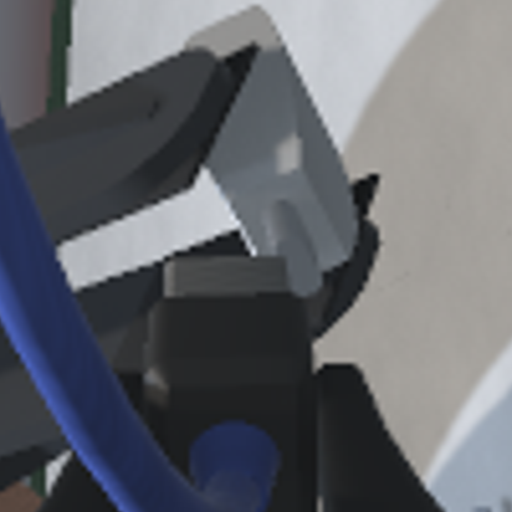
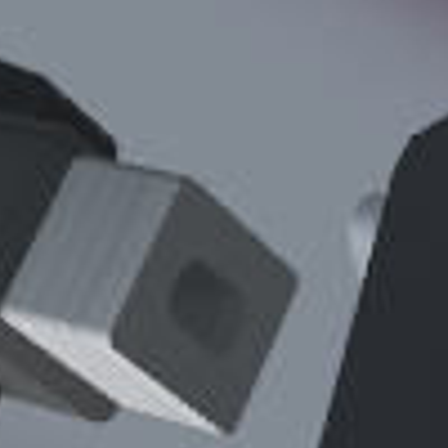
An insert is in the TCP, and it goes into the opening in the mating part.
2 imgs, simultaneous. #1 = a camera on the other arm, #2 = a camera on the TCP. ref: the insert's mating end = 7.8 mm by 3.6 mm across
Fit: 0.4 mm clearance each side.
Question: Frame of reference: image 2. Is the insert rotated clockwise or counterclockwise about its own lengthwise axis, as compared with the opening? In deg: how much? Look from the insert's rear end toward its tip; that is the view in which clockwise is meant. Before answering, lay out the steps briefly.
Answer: Across its tip, its midline runs from x=354, y=262 to x=385, y=226
Matched to the opening, that would run from x=357, y=269 to x=382, y=219
So it's rolled about 23° clockwise
Answer: 23° clockwise
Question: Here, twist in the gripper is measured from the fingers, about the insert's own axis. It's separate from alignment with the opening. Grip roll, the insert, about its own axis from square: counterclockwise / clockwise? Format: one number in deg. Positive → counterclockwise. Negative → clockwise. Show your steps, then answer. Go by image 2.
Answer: Across its tip, its midline runs from x=354, y=262 to x=385, y=226
Square in the fingers, that would run from x=353, y=256 to x=386, y=232
So it's rolled about 15° counterclockwise
Answer: 15
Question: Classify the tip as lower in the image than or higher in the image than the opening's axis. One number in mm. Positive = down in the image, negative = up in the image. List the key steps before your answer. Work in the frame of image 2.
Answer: Tip at x=369, y=244, opening at x=209, y=308
Gap along the axis ≈ 7.9 mm
Pushed straight in, it lands at x=273, y=223
Its miss has a component of 97.5 px up in the image
Scale that way ≈ 15.6 px/mm
Offset = 97.5 / 15.6 = 6.2 mm
Answer: -6.2
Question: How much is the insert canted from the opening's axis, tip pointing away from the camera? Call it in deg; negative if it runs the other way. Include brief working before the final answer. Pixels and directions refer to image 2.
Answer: If it were straight, the insert would be seen about 57° from end-on
It's seen about 59° from end-on
Its rear end leans 59 - 57 = 2° away from the camera, so its tip points towards the camera
Answer: -2
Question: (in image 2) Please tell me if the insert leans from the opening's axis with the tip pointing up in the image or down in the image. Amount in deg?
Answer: 5° up
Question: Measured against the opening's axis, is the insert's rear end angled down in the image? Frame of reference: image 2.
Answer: yes
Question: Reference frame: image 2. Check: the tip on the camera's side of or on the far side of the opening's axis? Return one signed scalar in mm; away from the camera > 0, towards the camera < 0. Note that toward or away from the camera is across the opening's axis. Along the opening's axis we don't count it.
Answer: 4.5
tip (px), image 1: x=297, y=267
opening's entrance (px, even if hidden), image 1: x=229, y=327
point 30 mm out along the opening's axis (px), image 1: x=225, y=202
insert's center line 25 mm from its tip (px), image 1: x=270, y=159
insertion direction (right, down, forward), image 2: [-0.85, -0.09, 0.51]
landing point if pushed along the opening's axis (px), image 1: x=302, y=302
